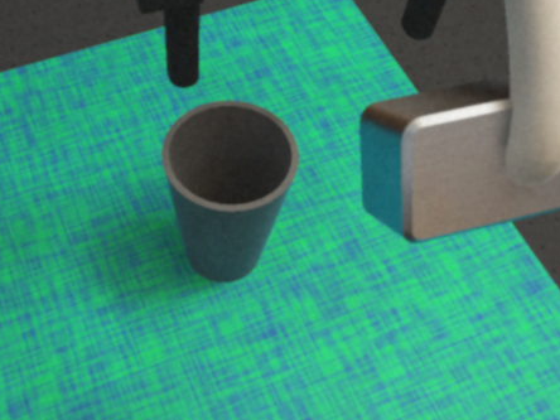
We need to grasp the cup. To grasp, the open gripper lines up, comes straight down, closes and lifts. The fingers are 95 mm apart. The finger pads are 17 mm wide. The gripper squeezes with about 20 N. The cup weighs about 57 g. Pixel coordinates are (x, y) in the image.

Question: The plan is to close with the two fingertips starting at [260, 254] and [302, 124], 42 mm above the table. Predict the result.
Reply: A finger hits the cup on the way in.
